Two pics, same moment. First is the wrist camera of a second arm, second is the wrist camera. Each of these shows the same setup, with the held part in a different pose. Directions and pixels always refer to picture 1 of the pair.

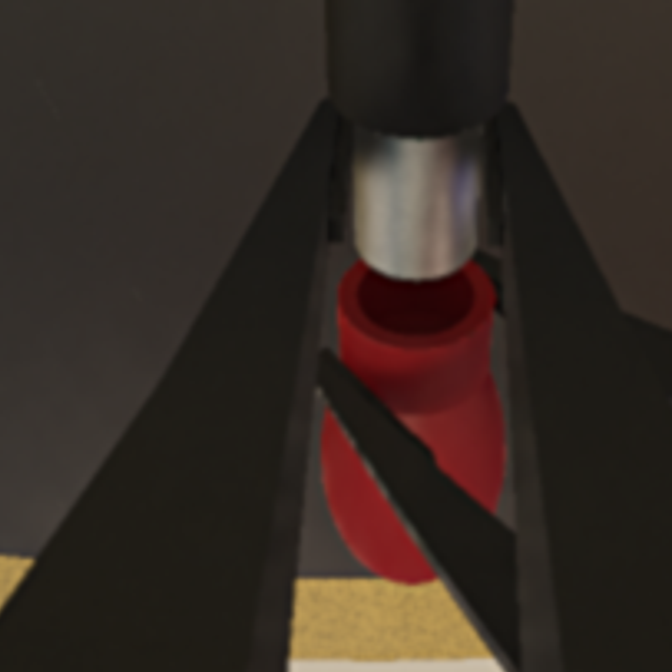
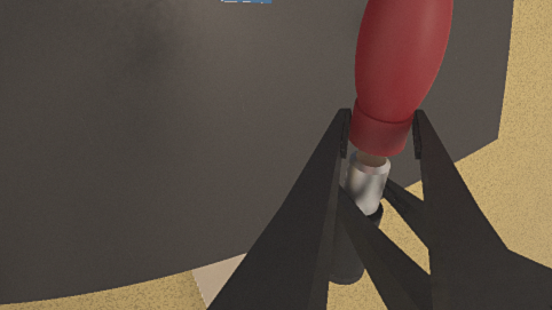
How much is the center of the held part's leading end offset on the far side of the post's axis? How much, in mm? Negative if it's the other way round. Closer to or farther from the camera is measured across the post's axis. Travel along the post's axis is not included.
-0.1
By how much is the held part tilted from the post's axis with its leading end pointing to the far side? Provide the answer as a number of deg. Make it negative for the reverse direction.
0
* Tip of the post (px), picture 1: [415, 247]
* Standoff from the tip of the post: 8.8 mm

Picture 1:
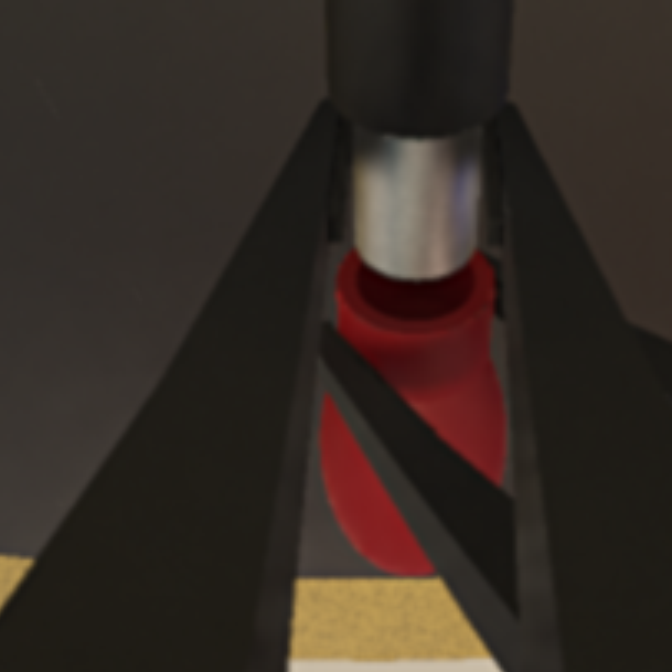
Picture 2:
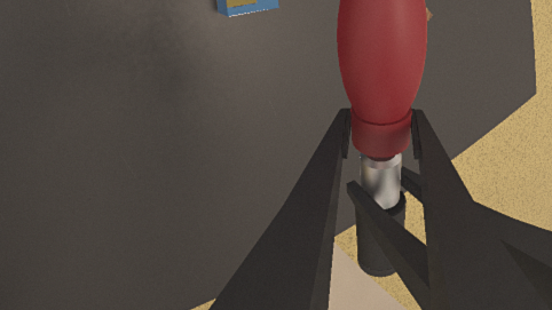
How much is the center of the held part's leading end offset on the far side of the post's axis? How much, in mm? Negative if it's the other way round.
0.0
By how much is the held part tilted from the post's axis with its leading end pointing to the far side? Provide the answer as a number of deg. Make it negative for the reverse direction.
0
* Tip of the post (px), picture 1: [415, 247]
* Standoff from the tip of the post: 5.9 mm

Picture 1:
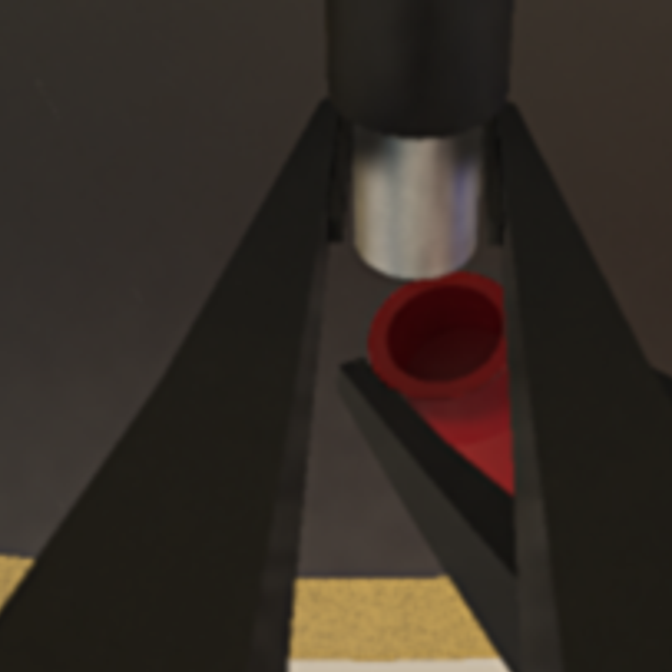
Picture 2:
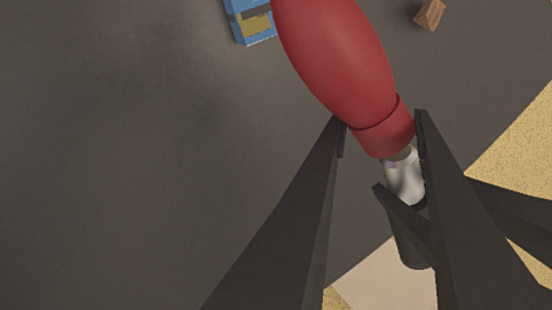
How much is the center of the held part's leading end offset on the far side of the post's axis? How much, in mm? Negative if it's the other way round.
-4.3
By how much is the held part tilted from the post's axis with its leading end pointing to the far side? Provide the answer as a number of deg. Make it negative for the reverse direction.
-10
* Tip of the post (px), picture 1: [415, 247]
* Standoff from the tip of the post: 12.1 mm

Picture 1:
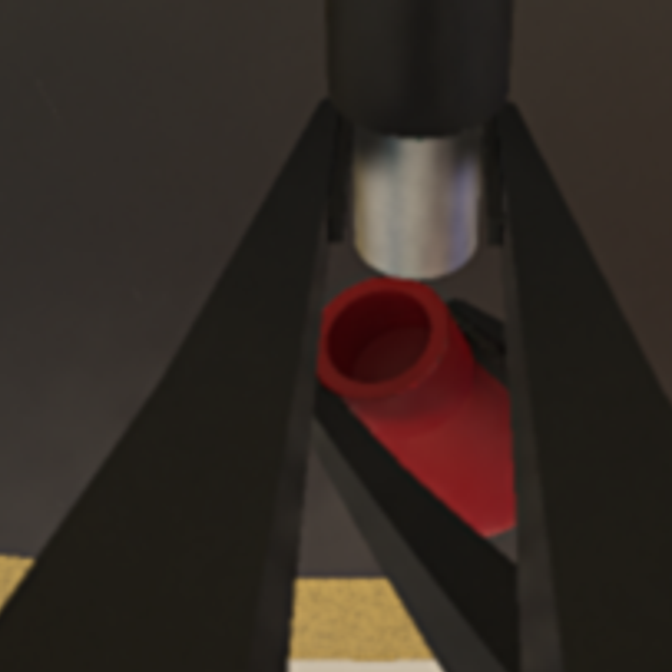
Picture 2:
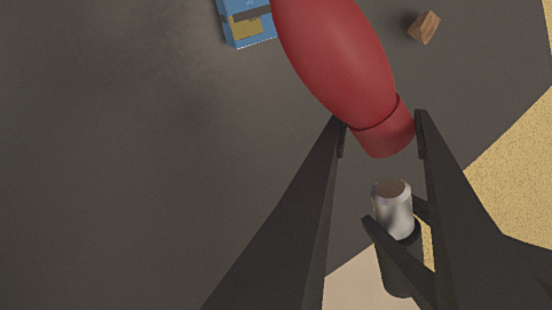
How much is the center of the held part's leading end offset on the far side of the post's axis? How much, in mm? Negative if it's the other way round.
2.9
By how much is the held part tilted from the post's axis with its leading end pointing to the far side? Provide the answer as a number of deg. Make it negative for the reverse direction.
-12
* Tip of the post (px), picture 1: [415, 247]
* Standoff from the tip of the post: 20.9 mm
